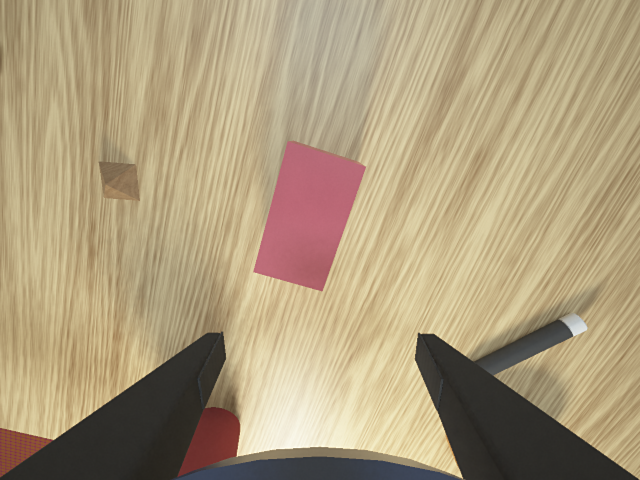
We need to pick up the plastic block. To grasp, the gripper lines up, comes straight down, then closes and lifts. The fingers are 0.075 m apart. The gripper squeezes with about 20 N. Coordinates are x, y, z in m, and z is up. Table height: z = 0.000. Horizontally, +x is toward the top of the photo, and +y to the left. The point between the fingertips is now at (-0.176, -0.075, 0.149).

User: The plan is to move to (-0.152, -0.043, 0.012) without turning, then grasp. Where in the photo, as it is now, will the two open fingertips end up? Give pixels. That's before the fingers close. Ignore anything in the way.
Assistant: (232, 207) and (326, 207)

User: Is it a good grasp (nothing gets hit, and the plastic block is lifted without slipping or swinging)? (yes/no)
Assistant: no
